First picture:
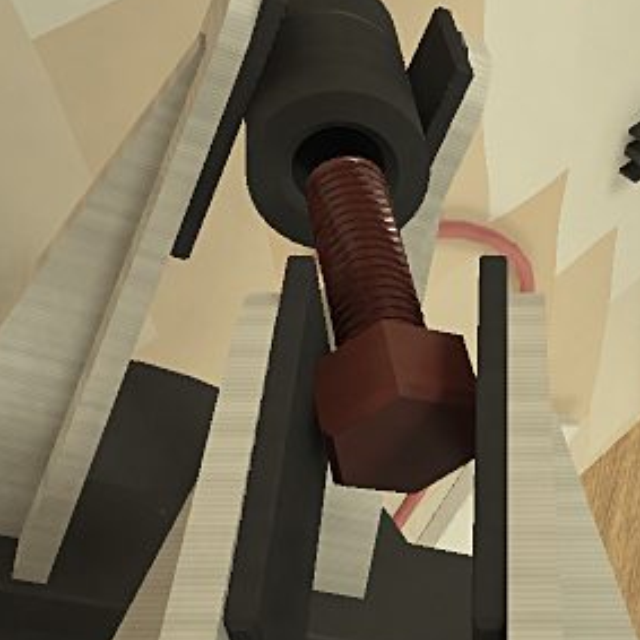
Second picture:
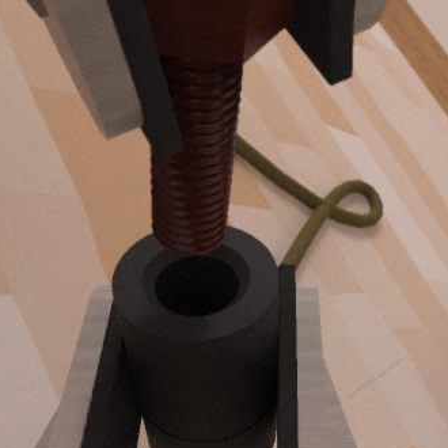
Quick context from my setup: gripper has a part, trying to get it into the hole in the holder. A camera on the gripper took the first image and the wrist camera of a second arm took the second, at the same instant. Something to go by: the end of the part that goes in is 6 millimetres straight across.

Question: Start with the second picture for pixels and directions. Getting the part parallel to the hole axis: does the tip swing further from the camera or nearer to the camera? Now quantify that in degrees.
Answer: 7 degrees nearer
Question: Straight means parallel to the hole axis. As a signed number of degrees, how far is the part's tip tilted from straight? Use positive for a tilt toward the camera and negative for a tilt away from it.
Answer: -7°
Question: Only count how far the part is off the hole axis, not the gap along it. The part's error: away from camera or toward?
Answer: Away from the camera.
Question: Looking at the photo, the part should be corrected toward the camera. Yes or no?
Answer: Yes
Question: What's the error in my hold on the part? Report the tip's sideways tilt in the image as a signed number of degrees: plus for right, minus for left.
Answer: -6°
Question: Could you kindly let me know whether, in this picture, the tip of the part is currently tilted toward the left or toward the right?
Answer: The tip is tilted toward the left.
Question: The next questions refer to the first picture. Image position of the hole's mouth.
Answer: (339, 174)
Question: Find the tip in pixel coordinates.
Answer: (345, 187)
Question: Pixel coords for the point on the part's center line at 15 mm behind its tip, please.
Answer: (380, 332)
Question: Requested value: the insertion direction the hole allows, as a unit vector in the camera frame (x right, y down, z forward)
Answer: [-0.19, -0.61, 0.77]
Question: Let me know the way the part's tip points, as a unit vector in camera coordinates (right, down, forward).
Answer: [-0.25, -0.71, 0.66]
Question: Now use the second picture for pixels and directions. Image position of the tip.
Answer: (189, 230)
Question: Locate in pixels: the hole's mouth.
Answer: (196, 277)
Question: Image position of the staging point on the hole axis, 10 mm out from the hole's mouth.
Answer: (185, 180)
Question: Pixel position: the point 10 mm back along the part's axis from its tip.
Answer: (193, 132)
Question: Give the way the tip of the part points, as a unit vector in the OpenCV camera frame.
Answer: [-0.16, 0.56, 0.81]
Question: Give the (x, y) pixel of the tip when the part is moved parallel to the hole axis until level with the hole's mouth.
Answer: (193, 266)
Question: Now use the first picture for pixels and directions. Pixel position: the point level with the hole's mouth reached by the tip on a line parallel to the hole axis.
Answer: (341, 159)
